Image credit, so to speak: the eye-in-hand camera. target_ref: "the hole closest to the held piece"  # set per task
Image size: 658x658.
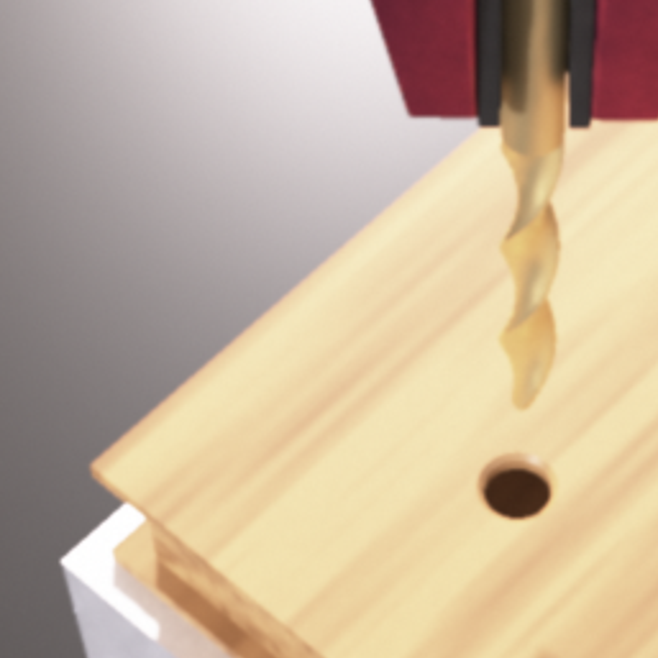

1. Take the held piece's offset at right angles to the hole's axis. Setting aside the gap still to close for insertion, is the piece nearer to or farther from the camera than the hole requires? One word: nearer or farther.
farther
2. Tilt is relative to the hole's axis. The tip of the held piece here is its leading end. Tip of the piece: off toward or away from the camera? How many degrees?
Toward, 2°
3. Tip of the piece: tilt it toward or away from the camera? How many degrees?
Away, 2°
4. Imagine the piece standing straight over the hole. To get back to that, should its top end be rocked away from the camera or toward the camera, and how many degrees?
Toward the camera, 2 degrees.
